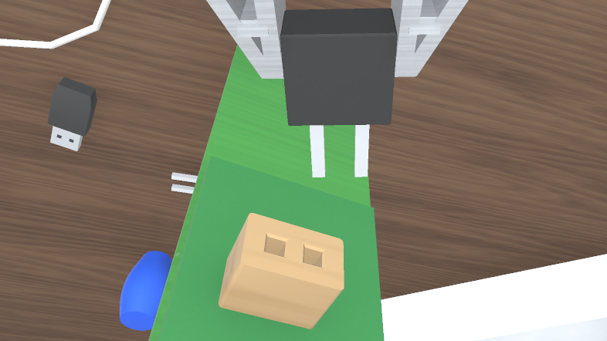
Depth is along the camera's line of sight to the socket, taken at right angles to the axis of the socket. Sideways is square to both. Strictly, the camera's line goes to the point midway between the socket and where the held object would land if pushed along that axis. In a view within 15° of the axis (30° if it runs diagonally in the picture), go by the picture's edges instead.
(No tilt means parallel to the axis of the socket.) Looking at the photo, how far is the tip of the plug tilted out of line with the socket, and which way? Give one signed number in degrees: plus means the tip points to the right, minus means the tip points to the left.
23.2°
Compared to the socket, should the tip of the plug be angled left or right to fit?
Left.
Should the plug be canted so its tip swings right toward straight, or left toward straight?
Left
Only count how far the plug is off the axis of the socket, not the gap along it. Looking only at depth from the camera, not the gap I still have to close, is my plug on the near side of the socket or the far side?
It's on the far side.
